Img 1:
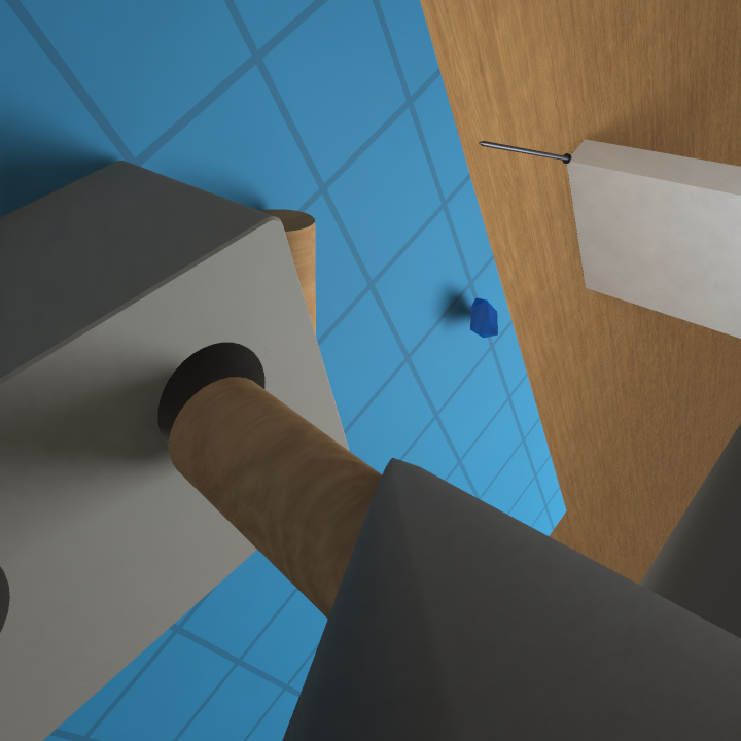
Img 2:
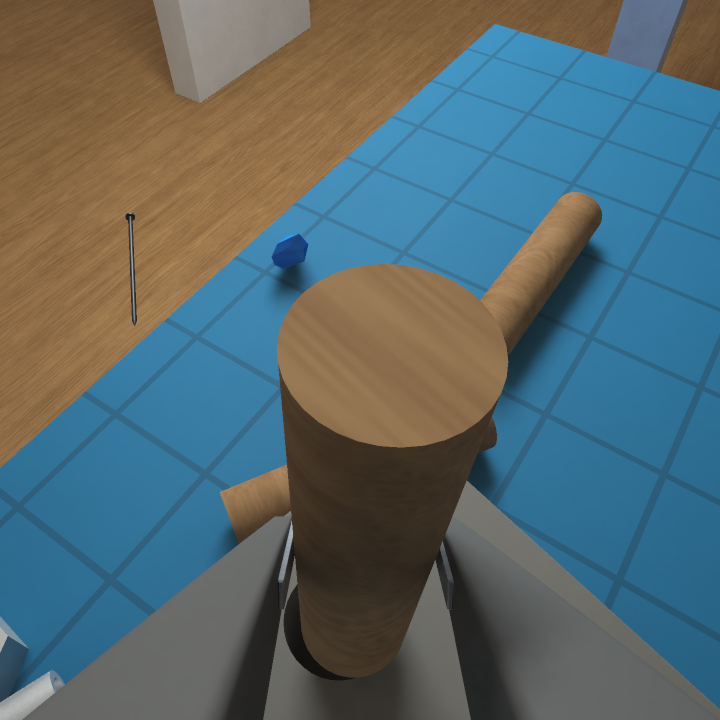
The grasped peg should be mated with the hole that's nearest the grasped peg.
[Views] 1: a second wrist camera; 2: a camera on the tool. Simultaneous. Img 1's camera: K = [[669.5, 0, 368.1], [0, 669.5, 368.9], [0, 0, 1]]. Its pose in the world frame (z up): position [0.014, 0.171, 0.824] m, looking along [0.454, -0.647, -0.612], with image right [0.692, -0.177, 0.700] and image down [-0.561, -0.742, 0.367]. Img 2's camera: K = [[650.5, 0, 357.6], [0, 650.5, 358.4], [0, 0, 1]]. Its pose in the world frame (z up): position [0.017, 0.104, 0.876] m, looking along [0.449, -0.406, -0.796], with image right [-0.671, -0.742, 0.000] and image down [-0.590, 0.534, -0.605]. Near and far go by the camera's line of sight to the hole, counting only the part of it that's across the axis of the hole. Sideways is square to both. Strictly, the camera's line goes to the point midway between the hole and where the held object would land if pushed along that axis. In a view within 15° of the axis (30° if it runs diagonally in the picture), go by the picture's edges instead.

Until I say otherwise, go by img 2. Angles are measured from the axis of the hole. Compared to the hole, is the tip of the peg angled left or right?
Left.
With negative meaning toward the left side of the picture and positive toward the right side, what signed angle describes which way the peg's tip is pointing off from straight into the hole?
-3°
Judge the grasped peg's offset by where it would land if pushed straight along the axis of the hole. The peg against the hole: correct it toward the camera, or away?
away
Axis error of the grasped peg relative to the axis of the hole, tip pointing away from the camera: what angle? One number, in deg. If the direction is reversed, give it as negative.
0
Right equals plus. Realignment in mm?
-3 mm
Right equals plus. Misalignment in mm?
3 mm
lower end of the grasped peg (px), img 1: [221, 429]
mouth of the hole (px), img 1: [214, 400]
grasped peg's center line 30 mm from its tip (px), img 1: [310, 504]
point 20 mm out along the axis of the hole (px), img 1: [270, 439]
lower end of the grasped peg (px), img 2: [353, 620]
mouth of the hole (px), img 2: [340, 618]
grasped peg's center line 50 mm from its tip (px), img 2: [365, 537]
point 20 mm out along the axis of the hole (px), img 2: [337, 592]
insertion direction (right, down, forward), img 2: [0.00, 0.61, 0.80]
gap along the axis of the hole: 8 mm
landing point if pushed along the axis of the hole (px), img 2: [353, 629]
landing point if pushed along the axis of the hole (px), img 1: [201, 414]
